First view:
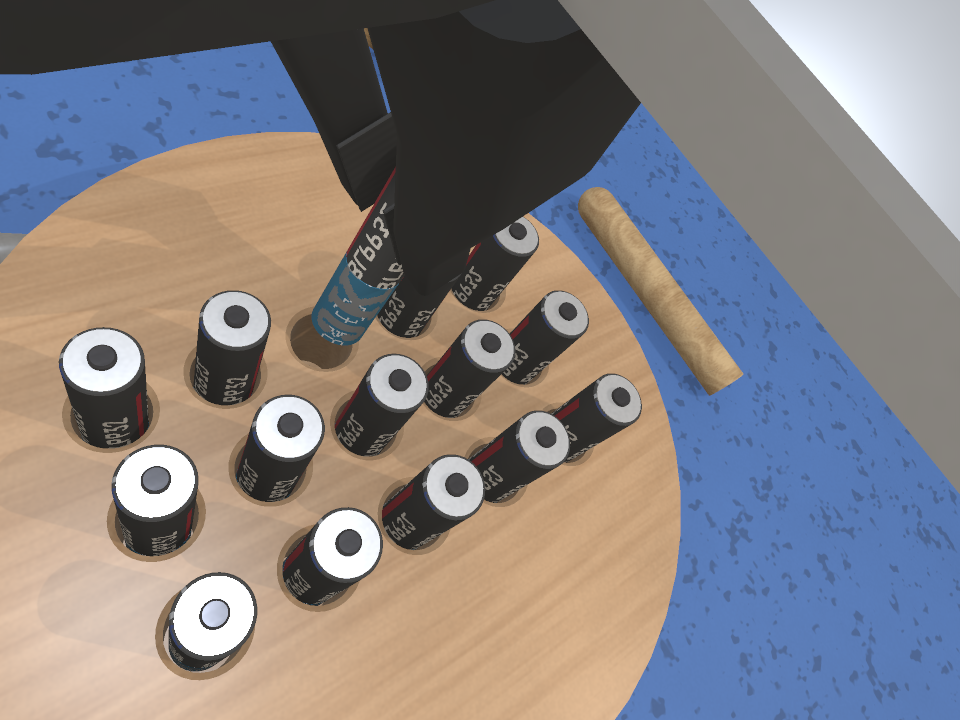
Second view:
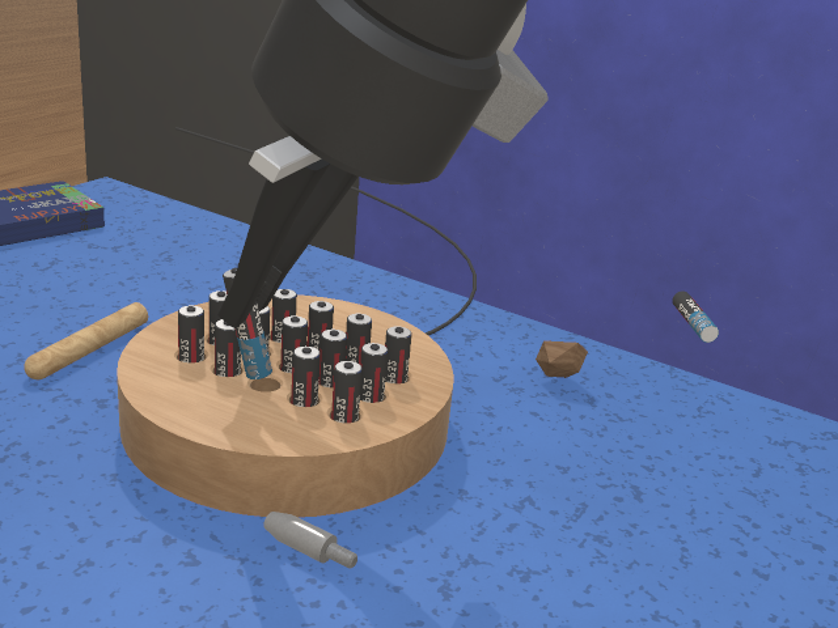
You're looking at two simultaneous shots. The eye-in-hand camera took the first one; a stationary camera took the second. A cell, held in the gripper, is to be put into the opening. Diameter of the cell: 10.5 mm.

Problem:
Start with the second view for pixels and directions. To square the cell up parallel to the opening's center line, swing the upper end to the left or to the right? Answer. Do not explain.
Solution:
Right
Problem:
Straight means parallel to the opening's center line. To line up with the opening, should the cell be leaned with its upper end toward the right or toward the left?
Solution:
Its upper end should be leaned toward the right.
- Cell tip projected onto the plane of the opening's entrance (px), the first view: (333, 331)
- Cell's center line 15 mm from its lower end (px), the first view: (368, 274)
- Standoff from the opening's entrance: 3.4 mm
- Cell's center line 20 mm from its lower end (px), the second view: (249, 328)
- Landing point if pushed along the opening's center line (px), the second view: (259, 381)
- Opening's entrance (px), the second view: (265, 382)
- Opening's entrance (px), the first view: (322, 338)
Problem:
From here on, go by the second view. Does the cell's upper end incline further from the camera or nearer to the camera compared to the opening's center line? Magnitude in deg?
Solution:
4.1° further
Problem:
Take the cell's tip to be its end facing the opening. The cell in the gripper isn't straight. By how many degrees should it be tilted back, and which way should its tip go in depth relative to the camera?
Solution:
4.1°, tip away from the camera
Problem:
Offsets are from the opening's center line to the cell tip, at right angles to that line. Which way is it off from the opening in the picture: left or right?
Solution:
Left
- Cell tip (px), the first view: (337, 323)
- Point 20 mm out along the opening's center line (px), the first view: (345, 286)
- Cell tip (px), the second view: (259, 374)
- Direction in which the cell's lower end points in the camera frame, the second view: [0.14, 0.91, 0.39]
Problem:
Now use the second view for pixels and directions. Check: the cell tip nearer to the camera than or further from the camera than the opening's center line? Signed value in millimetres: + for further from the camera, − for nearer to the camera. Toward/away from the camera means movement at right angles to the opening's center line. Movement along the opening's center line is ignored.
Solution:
+1.1
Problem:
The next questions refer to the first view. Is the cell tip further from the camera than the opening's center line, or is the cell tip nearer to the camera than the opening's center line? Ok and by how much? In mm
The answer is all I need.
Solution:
2.3 mm further
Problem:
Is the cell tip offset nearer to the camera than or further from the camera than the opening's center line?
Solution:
Further
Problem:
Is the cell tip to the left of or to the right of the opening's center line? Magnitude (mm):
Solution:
1.3 mm right
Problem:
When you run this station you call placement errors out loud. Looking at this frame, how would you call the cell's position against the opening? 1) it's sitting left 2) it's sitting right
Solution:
2
